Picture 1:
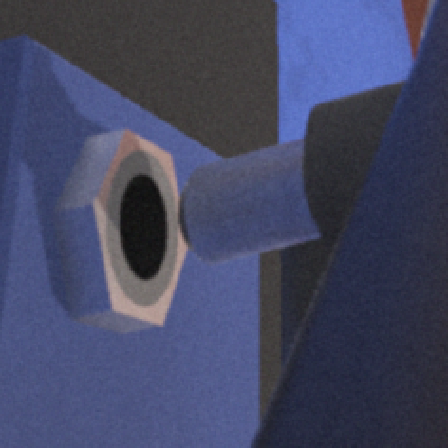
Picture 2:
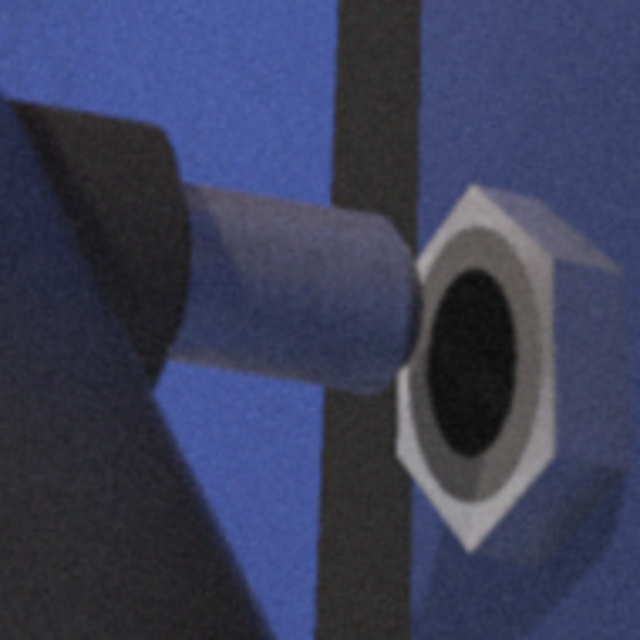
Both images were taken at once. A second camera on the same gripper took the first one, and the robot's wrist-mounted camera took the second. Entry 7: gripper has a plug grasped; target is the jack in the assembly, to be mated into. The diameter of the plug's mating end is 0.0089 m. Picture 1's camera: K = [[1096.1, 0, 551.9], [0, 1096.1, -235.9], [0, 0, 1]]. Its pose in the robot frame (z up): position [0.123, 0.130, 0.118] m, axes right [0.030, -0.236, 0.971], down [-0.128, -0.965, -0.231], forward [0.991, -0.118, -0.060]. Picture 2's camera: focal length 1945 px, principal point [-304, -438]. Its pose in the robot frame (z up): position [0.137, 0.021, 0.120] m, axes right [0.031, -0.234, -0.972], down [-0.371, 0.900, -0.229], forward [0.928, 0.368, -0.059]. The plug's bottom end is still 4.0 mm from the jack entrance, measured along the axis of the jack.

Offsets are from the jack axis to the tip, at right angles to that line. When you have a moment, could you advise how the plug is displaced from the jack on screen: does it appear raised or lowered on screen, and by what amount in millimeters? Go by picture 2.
Raised, 1.8 mm
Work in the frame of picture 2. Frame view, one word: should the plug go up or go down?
down
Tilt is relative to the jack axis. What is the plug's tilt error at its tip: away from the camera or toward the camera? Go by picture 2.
The tip is off by 1.6° toward the camera.
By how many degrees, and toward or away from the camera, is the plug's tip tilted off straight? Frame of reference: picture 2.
1.6 degrees, toward the camera.
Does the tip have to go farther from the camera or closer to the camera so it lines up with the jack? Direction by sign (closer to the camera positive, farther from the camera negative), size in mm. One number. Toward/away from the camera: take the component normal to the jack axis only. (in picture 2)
0.6
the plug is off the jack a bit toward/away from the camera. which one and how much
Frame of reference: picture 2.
away, 0.6 mm
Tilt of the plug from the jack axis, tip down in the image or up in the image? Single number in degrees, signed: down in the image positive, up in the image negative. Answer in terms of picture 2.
-2.4
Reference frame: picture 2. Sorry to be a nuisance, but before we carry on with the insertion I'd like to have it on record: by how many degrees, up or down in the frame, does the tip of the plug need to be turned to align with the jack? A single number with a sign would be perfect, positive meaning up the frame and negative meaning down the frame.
-2.4°
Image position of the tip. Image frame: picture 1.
[194, 218]
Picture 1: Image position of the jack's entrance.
[144, 226]
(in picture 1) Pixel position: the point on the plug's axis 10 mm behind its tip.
[294, 191]
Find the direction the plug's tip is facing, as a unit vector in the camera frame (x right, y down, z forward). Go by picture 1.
[-0.96, 0.28, 0.07]
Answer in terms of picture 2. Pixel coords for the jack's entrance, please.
[471, 361]
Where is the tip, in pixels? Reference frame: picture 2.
[396, 307]
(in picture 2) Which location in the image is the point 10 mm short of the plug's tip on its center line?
[212, 276]
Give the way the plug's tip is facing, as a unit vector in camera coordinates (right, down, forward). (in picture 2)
[0.98, 0.18, 0.05]
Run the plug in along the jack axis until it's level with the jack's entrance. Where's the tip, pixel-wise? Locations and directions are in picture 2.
[468, 323]
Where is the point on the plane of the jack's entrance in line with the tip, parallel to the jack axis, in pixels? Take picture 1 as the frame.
[154, 226]
